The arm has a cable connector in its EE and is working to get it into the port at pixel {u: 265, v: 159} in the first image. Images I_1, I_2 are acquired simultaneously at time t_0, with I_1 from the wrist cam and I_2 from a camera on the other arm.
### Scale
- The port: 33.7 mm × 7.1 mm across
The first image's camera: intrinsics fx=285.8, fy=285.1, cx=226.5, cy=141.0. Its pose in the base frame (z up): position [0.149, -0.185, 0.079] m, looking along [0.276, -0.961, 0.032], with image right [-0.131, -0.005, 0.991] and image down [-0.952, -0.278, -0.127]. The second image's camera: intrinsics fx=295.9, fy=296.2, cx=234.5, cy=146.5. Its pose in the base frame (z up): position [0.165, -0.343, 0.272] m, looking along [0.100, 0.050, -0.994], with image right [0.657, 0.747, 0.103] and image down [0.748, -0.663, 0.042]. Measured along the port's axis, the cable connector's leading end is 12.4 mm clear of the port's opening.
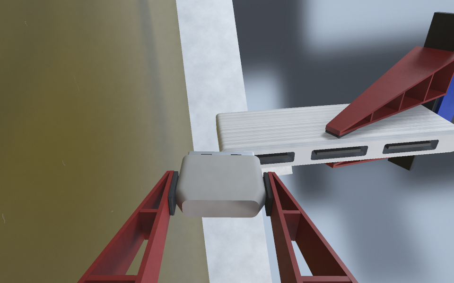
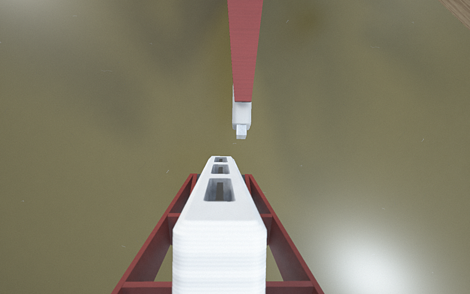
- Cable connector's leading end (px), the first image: (221, 156)
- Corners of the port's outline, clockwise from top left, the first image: (236, 156), (295, 151), (293, 161), (236, 166)
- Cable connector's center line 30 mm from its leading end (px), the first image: (220, 197)
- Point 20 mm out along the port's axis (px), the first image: (274, 181)
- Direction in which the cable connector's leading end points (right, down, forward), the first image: [-0.01, -0.52, 0.86]
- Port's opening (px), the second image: (220, 159)
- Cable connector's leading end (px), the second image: (241, 137)
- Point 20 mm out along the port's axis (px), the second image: (221, 123)
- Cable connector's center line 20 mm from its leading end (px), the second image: (241, 106)
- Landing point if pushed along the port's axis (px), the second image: (240, 156)
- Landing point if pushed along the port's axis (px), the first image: (219, 143)

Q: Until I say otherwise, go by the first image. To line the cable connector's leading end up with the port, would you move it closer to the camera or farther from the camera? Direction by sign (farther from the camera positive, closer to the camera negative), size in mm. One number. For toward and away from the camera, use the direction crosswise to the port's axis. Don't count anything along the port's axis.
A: 18.1

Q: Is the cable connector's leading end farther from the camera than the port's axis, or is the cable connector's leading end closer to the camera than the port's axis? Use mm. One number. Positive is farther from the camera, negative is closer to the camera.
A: -18.1

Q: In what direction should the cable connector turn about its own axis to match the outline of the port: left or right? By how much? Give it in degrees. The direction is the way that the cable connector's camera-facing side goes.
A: Left, 3 degrees

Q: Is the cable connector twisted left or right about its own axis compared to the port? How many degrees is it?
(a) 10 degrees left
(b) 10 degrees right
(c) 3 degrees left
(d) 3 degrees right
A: d

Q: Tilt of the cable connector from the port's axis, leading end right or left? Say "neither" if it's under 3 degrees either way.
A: Right

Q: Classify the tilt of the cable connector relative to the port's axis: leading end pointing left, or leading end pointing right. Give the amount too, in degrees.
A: Right, 5 degrees

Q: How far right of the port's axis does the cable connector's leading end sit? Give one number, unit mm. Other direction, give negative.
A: -22.6

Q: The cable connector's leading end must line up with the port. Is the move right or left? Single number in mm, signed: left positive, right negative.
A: -22.6

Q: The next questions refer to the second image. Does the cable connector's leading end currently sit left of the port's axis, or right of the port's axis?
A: Right
